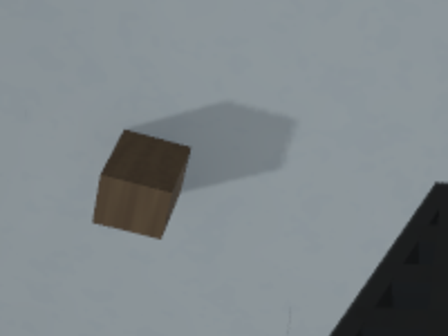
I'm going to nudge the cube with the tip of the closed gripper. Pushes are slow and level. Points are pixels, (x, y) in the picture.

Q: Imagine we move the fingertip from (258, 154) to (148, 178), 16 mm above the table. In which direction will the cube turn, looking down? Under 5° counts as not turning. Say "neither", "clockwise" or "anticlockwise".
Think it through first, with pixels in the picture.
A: In the picture, it goes mostly left.
The center of mass is at (142, 184). Projected to the push's height, it's at (137, 194).
The push's line passes above the center of mass.
Pushing left, above the center of mass, turns it counterclockwise.
Answer: anticlockwise
